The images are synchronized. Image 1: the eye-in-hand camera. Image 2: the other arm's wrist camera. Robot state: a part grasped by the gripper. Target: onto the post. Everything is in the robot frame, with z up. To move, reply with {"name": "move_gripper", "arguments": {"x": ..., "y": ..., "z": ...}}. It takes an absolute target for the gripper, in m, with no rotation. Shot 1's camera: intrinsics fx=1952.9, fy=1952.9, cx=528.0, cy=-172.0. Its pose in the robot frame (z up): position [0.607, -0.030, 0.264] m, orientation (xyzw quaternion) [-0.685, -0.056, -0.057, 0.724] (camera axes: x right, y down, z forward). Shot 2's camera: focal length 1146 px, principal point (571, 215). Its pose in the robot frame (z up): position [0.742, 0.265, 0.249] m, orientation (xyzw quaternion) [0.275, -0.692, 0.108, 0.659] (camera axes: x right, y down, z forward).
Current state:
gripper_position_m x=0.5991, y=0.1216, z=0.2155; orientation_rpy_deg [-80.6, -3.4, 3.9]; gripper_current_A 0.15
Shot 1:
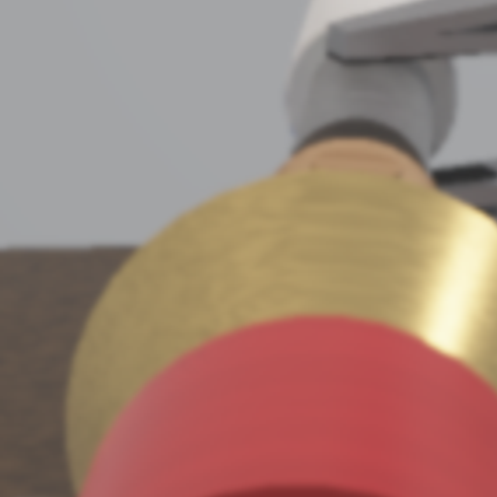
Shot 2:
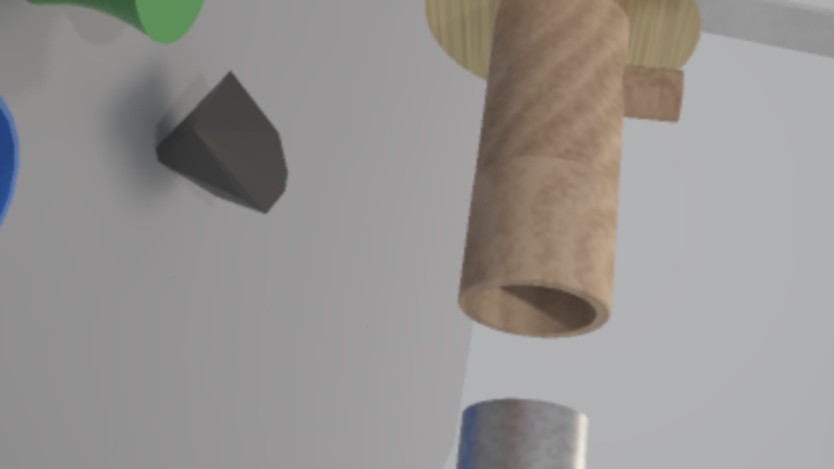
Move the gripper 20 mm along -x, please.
{"name": "move_gripper", "arguments": {"x": 0.5791, "y": 0.1216, "z": 0.2155}}
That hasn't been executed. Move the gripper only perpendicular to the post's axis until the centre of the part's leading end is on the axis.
{"name": "move_gripper", "arguments": {"x": 0.5990, "y": 0.1216, "z": 0.2156}}
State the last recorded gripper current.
0.15 A
